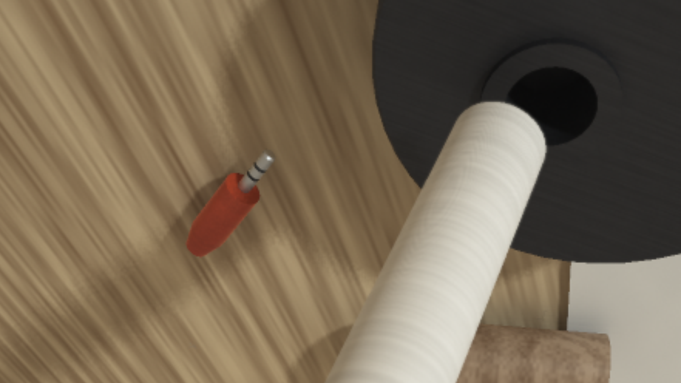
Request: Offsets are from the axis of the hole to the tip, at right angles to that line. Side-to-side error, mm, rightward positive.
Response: -9.4 mm
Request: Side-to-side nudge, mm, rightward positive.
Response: 9.4 mm
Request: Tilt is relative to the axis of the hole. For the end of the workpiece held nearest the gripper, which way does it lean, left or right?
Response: left
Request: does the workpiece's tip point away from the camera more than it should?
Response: yes
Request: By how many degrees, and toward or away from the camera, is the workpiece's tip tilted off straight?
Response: 2 degrees, away from the camera.
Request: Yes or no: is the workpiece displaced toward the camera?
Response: Yes
